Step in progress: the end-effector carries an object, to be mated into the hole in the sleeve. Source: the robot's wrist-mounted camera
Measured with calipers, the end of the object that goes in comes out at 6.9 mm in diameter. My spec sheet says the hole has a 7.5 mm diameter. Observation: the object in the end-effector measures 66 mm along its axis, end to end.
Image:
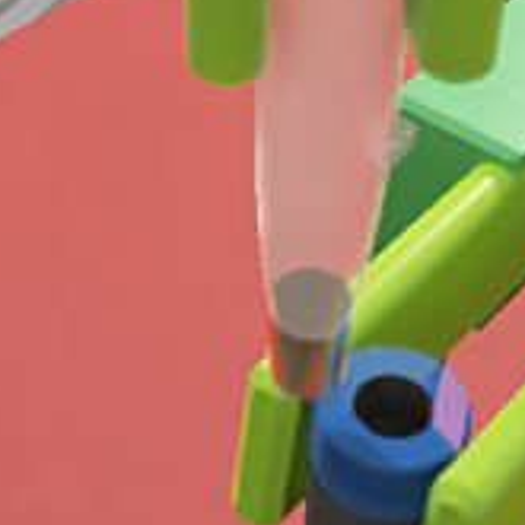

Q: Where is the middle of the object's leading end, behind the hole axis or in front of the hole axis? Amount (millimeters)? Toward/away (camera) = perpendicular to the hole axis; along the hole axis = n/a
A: In front, 2.8 mm
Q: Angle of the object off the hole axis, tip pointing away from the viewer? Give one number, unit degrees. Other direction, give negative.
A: 0
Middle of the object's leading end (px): [306, 368]
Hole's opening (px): [393, 406]
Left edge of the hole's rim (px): [352, 401]
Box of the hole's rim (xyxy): [352, 374, 434, 439]
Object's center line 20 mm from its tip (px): [318, 214]
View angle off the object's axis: 39°
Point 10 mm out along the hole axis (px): [402, 336]
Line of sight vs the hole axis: 38°
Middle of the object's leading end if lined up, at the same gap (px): [400, 356]
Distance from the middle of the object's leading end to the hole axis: 8.5 mm
